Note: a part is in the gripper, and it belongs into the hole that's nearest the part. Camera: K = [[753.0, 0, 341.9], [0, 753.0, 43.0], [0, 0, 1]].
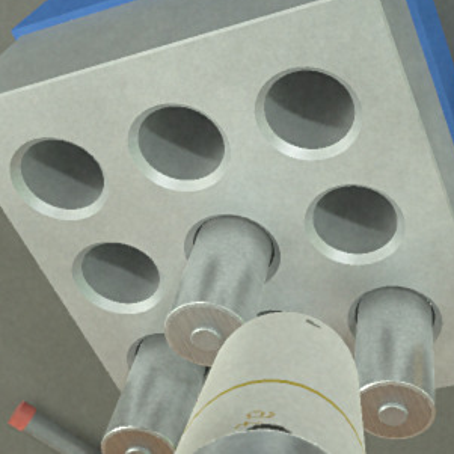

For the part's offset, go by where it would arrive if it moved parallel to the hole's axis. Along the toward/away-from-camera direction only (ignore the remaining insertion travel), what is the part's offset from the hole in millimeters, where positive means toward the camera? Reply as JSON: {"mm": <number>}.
{"mm": 7.4}
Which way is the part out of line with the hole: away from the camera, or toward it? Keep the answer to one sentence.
It is out of line toward the camera.
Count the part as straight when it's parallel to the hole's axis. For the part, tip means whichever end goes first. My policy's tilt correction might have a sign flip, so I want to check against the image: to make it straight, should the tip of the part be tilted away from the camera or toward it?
The tip should be tilted toward the camera.
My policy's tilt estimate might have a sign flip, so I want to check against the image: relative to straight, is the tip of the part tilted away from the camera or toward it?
The tip is tilted away from the camera.
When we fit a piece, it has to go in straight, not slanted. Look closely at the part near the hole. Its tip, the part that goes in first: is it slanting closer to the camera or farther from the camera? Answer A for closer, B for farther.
B
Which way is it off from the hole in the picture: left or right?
Right
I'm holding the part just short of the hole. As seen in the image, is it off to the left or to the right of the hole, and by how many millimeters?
To the right, 5.3 mm
